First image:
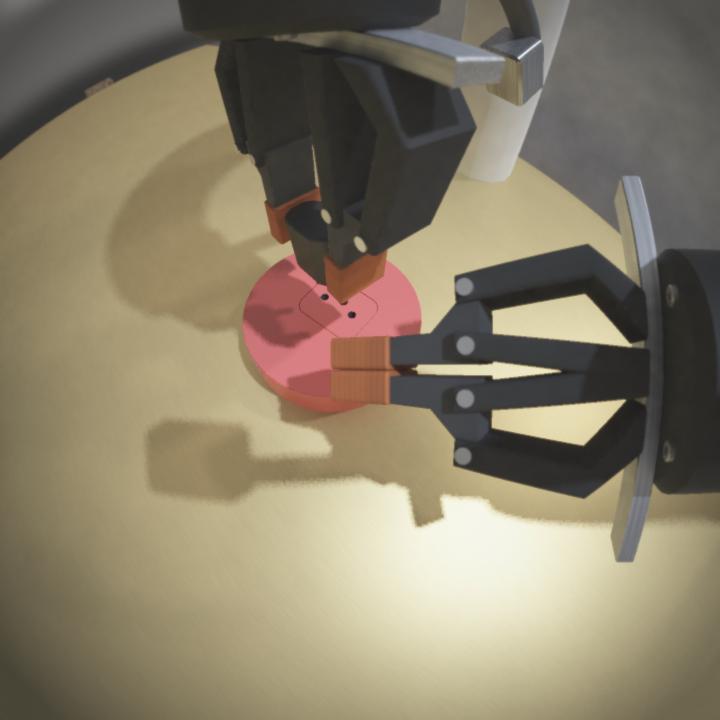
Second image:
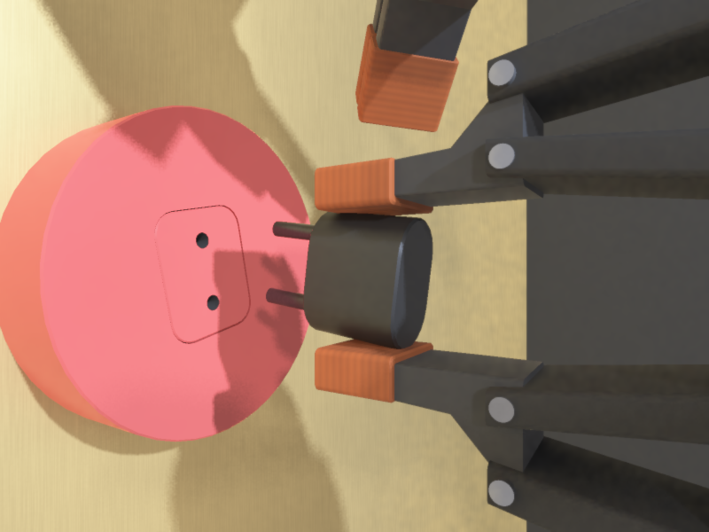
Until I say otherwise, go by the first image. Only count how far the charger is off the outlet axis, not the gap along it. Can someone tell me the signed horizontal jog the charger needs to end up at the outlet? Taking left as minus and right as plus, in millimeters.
+2.9 mm

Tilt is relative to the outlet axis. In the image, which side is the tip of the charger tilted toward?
Right

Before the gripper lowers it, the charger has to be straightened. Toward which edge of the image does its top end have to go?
Right

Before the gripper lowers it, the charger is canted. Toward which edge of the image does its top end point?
Left

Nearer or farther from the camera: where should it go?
farther

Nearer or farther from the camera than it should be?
nearer

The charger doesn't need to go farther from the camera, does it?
Yes, it does.

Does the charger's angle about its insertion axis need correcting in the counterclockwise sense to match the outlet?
Yes.

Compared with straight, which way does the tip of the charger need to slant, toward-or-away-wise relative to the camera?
Away from the camera
